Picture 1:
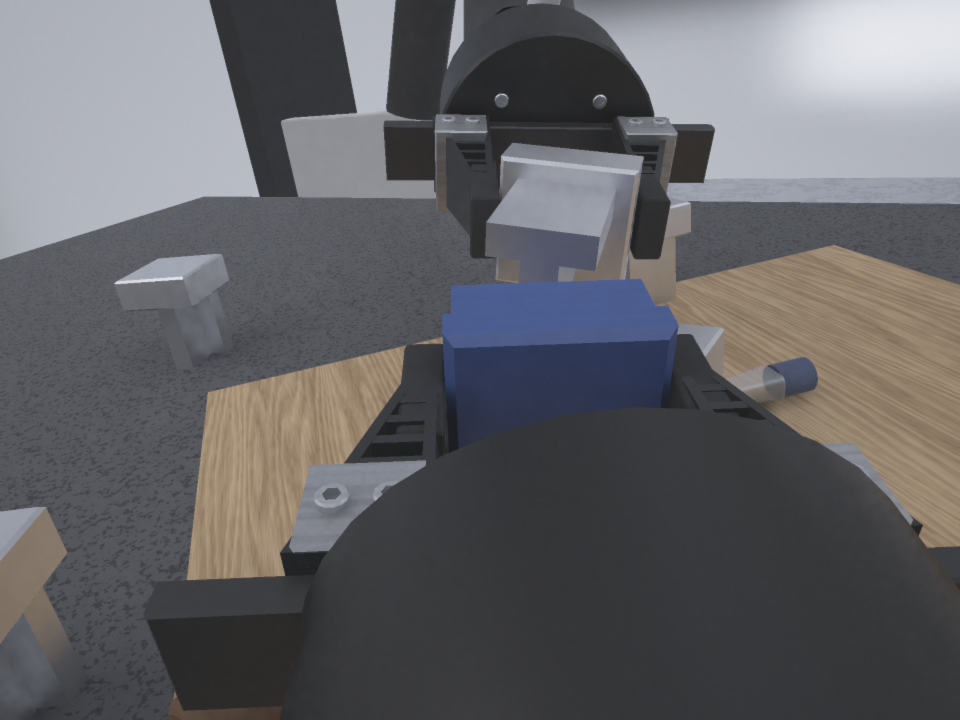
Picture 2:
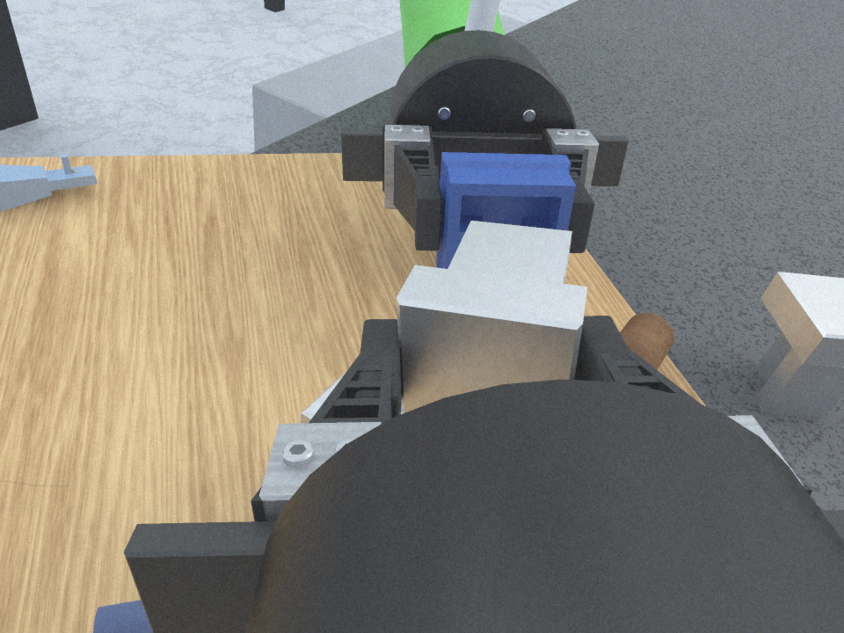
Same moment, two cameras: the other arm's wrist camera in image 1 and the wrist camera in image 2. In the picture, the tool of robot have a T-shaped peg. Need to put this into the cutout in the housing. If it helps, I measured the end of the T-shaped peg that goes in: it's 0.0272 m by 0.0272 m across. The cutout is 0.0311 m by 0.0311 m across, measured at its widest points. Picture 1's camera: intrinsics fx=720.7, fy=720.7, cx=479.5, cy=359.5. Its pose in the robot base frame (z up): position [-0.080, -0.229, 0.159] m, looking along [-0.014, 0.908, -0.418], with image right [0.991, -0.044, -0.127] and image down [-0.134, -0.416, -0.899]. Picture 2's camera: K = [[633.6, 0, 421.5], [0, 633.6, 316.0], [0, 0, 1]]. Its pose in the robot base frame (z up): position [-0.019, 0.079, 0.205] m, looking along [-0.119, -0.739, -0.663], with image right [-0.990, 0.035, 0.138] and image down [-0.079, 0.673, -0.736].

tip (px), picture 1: (537, 281)
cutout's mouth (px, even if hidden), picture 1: (543, 362)
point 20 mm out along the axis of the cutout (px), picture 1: (534, 318)
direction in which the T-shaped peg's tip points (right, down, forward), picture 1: [-0.26, 0.51, -0.82]
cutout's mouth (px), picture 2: (506, 240)
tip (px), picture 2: (517, 269)
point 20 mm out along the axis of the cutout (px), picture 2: (515, 272)
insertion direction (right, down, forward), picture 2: [-0.03, -0.57, 0.82]
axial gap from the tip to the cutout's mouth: 28.0 mm
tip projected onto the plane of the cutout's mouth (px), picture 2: (503, 224)
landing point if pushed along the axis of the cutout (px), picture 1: (551, 338)
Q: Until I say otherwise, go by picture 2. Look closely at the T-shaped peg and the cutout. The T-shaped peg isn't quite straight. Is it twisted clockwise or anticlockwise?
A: anticlockwise
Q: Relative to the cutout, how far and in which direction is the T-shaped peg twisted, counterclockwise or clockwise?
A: It's twisted 3° counterclockwise.
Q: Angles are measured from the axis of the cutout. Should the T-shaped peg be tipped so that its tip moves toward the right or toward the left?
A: Its tip should move toward the left.
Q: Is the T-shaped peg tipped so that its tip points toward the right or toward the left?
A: Its tip points toward the right.
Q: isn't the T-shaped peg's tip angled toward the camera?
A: no
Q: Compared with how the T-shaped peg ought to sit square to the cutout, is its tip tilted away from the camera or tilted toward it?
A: Away from the camera
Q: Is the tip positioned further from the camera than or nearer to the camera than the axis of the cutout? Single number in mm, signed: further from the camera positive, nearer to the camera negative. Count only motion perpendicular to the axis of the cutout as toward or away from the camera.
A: -6.1
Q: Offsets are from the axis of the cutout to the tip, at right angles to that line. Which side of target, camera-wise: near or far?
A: Near.
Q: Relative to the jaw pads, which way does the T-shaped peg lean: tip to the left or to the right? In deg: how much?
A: right, 17°
